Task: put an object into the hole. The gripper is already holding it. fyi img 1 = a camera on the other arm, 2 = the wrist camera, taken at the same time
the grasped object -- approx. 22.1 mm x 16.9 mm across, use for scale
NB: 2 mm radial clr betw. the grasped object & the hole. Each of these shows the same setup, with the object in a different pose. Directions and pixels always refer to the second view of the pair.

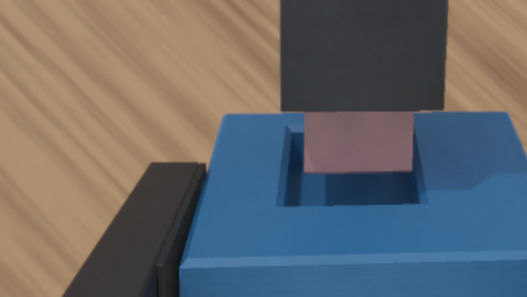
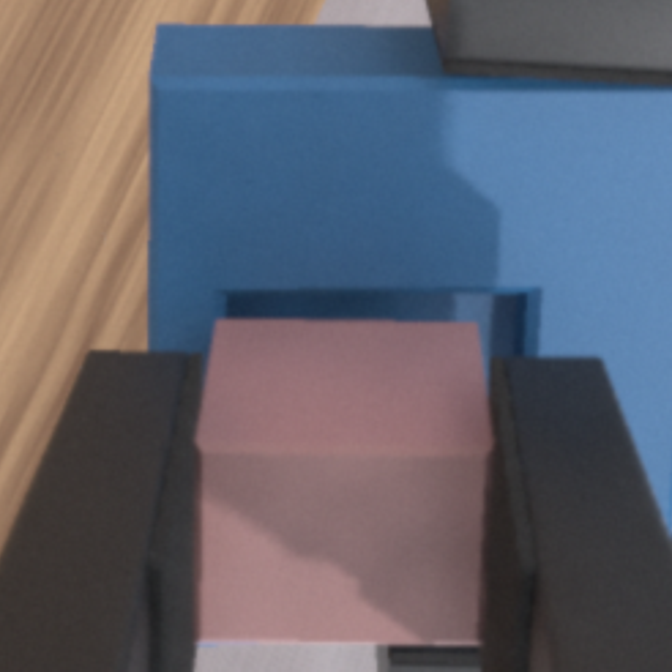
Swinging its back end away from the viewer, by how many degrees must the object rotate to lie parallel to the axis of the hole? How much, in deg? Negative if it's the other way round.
1
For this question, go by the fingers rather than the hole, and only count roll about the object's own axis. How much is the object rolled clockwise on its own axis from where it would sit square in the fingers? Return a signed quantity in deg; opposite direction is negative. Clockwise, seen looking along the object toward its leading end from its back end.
0
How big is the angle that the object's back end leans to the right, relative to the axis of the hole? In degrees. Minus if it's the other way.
-4
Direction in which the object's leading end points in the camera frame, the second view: [-0.06, -0.24, 0.97]

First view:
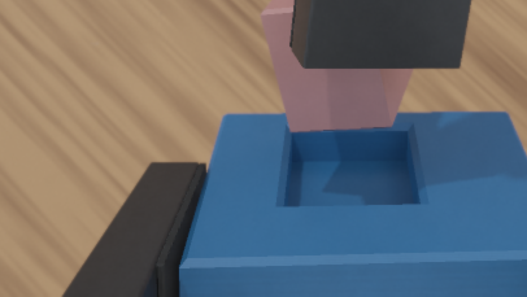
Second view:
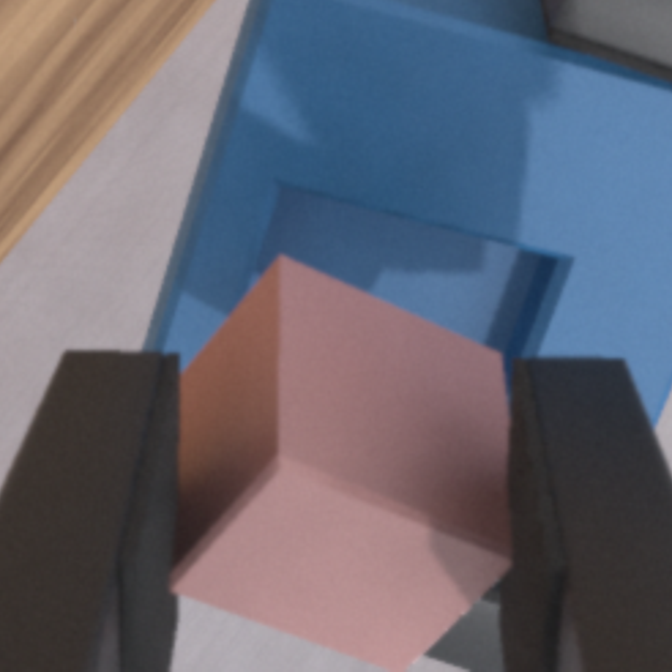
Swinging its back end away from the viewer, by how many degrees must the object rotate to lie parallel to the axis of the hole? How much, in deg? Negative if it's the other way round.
-13
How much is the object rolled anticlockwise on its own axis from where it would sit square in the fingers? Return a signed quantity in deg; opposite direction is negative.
-32
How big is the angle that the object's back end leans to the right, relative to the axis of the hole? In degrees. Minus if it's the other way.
1
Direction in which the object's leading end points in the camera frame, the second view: [-0.08, -0.55, 0.83]
